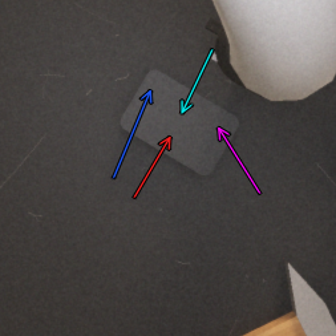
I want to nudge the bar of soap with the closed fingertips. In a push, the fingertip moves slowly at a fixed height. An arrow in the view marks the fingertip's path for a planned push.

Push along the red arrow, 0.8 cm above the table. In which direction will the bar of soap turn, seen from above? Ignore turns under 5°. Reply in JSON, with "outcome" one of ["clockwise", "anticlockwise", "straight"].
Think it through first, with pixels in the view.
The push goes from (134, 197) to (169, 137).
In the view, it goes mostly up.
The center of mass is at (179, 122).
The push's line passes through the center of mass.
Pushing up, through the center of mass, slides it with almost no turn.
Answer: {"outcome": "straight"}
